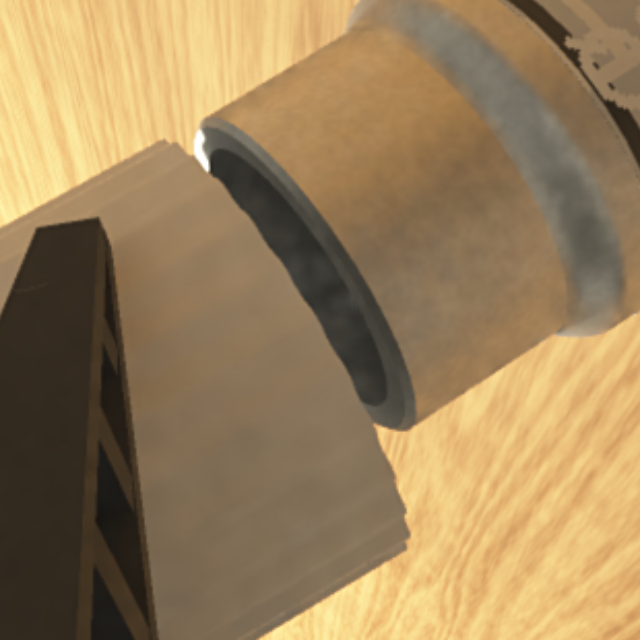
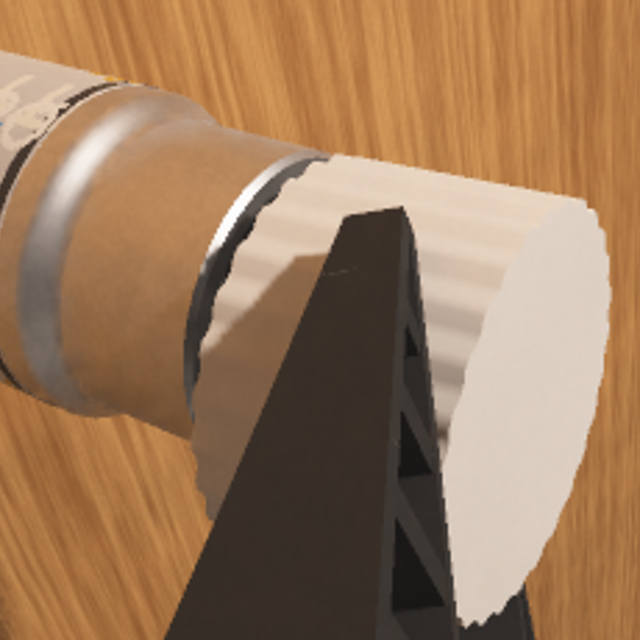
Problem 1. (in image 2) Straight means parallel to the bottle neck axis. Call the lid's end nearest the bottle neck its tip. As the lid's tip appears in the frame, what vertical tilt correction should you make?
Tip tilted up

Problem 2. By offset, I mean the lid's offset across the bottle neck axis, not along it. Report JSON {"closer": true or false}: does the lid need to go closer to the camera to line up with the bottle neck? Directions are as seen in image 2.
{"closer": false}

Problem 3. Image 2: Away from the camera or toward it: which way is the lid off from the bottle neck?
toward

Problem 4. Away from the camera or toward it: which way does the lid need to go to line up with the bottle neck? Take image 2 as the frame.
away

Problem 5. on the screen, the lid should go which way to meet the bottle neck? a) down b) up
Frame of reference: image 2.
b

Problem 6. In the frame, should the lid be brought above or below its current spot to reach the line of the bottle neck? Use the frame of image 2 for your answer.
Above
